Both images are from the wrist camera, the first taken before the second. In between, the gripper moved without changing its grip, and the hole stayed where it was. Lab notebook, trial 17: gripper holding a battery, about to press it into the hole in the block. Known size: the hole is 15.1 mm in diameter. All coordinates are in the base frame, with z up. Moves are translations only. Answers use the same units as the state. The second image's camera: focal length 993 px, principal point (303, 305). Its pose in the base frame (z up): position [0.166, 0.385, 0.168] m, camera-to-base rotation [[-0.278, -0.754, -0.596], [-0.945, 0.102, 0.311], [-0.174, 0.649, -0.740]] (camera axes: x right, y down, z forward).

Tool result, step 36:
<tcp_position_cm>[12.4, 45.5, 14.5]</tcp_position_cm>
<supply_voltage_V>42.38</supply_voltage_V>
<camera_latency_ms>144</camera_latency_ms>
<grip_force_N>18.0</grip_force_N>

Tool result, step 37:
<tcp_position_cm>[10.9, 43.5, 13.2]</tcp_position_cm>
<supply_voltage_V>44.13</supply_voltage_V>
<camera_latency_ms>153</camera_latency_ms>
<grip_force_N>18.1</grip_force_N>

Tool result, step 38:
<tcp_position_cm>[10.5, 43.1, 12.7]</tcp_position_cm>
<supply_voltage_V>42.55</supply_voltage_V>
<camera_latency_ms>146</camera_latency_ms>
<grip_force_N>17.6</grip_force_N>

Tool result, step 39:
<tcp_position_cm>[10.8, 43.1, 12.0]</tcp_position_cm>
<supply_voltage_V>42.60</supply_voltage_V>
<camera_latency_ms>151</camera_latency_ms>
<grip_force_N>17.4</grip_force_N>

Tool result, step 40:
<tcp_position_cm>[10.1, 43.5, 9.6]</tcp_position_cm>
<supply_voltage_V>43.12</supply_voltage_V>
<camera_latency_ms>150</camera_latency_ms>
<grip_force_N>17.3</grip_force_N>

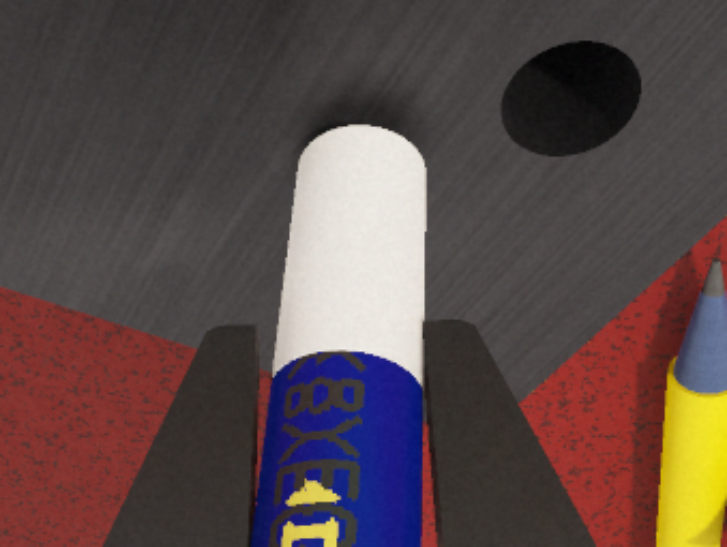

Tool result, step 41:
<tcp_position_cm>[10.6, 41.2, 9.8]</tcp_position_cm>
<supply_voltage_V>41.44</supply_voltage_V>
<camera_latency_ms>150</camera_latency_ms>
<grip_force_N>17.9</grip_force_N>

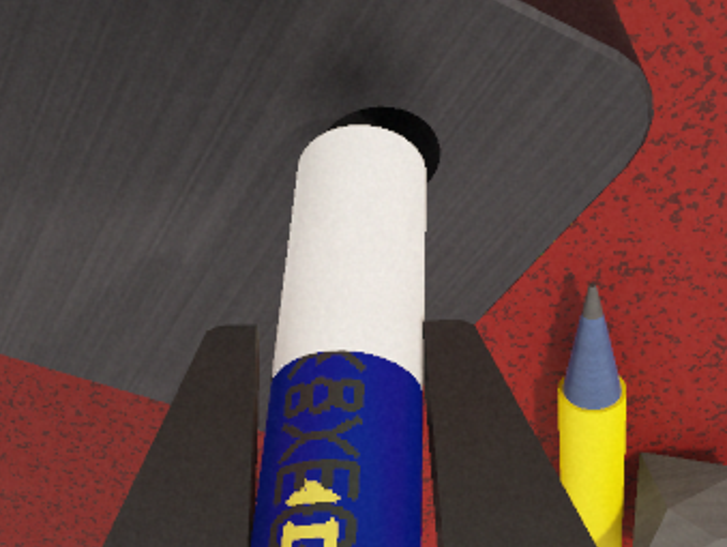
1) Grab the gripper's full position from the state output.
[10.6, 41.2, 9.8]
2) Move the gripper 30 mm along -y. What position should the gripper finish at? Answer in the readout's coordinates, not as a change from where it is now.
[10.6, 38.2, 9.8]
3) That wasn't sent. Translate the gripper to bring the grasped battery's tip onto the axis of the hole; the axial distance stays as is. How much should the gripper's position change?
[-0.5, -0.1, -0.1]
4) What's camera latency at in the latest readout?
150 ms
